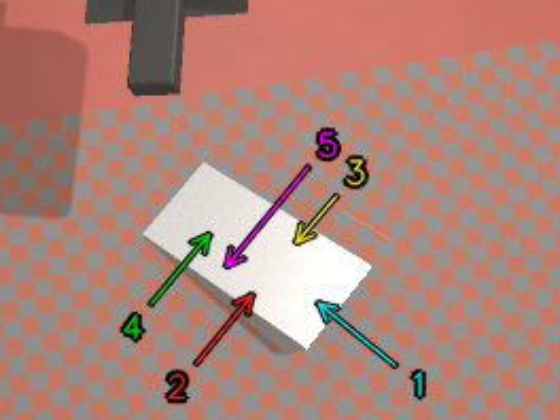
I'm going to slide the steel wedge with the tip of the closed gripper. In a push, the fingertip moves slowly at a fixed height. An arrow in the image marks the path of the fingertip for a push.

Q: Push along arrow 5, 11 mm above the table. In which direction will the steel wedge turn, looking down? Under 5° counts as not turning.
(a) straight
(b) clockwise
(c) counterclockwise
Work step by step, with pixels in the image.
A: The push goes from [308, 167] to [226, 266].
In the image, it goes mostly down.
The center of mass is at [270, 269].
The push's line passes left of the center of mass.
Pushing down, left of the center of mass, turns it counterclockwise.
Answer: c
